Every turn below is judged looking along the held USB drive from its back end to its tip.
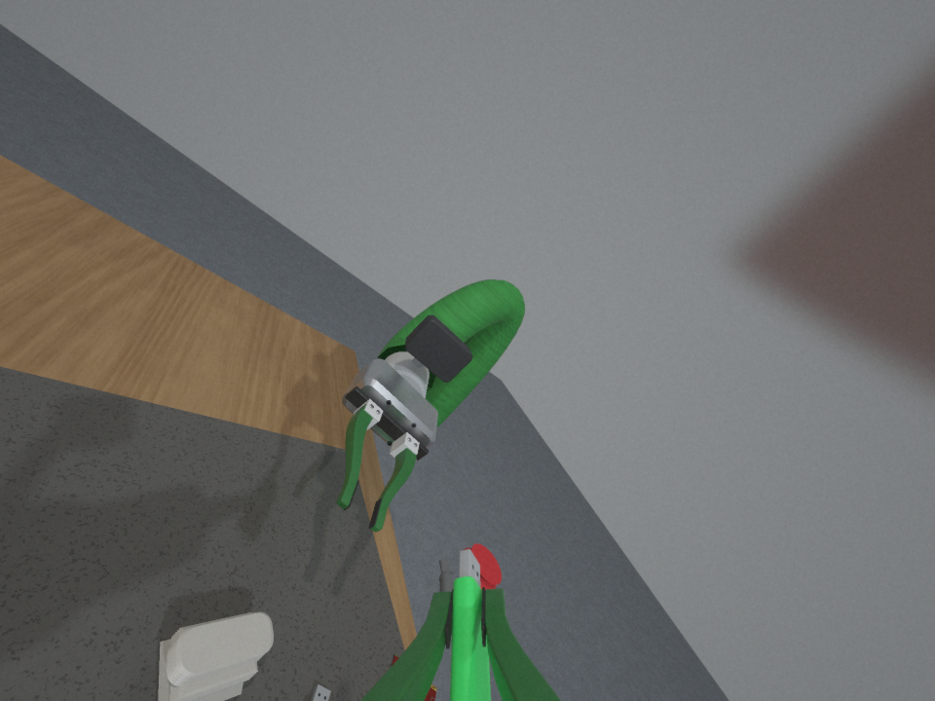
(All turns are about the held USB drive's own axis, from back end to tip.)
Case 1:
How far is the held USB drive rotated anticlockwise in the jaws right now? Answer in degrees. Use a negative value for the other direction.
16

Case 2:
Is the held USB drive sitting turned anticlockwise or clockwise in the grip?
Anticlockwise
